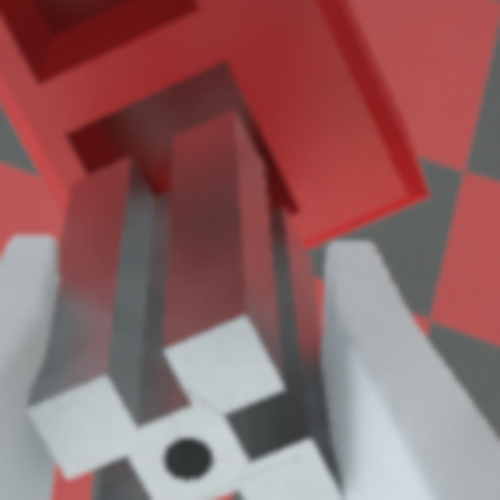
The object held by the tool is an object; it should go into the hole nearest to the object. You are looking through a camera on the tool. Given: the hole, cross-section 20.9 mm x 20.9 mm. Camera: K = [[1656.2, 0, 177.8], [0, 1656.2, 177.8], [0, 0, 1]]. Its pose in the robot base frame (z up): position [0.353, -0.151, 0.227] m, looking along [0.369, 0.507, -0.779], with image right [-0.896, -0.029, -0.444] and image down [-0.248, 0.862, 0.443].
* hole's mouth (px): (183,173)
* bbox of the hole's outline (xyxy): [63, 59, 301, 280]
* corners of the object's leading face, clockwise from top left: (71,183), (235,109), (310,260), (151,329)
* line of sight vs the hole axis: 21.5 degrees
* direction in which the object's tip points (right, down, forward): [0.01, -0.37, 0.93]
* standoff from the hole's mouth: 11.0 mm
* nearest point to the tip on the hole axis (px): (182,209)
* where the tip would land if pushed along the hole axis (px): (192,185)
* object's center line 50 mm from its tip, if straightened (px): (188,457)
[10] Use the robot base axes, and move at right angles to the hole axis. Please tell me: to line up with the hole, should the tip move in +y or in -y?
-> -y
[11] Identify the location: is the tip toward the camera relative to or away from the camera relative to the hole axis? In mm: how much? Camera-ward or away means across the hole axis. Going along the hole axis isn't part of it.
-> away, 1.5 mm
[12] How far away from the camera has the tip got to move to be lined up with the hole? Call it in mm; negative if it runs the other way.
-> -1.5
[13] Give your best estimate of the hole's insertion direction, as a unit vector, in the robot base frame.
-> [0.42, 0.15, -0.89]
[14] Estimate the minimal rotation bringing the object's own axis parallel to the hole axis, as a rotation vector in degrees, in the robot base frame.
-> [0, 0, 0]
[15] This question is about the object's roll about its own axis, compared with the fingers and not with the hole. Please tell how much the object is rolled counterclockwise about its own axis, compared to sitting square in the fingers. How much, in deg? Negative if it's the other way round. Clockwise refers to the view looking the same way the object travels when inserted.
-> 26.6
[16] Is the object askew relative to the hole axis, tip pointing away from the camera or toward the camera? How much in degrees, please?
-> 0.0 degrees
